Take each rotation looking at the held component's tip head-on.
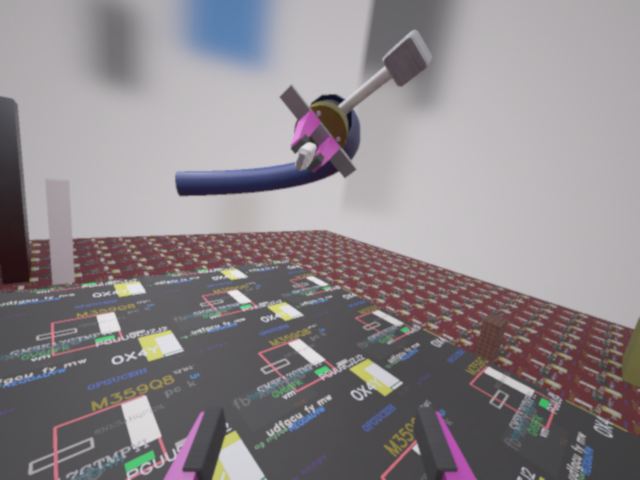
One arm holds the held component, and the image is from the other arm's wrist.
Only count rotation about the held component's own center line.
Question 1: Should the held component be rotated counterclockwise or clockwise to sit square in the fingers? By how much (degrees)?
31° clockwise
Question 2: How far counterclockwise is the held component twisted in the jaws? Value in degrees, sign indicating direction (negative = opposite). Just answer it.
31
